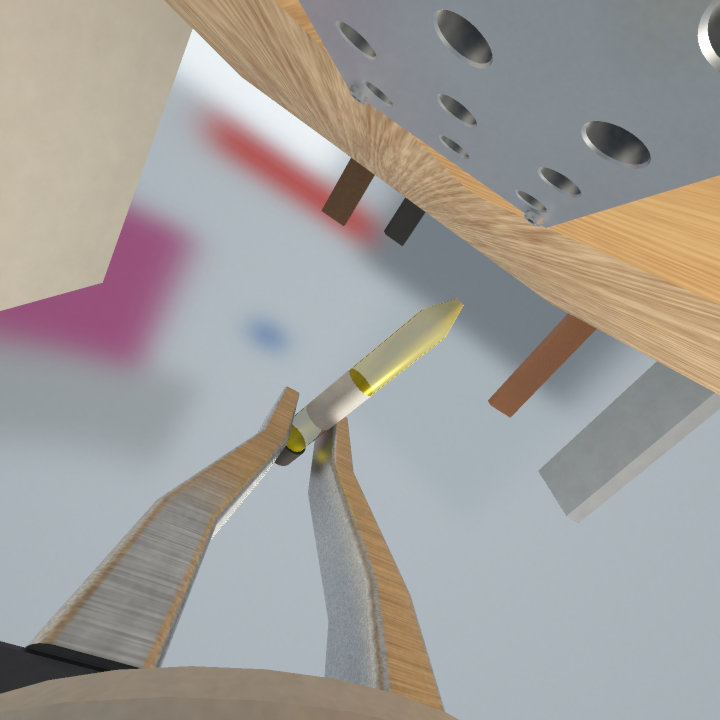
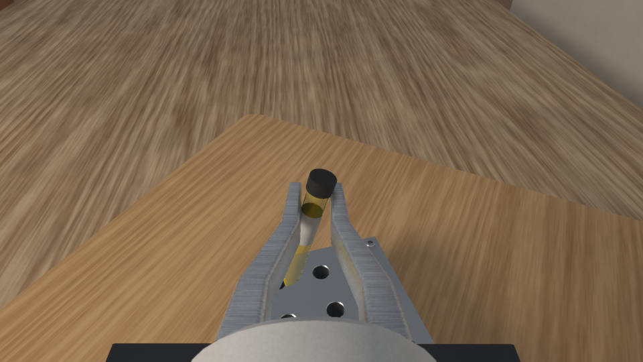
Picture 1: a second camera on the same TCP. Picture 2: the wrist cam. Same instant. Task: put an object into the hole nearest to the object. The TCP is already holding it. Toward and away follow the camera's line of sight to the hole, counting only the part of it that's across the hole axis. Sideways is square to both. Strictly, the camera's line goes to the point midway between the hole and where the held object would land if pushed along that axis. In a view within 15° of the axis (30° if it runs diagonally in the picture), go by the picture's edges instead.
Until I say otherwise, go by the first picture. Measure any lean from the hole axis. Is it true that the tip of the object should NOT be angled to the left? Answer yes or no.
no
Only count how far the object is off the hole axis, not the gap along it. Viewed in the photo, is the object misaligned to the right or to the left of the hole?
Left
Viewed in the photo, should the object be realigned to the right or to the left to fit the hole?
Right
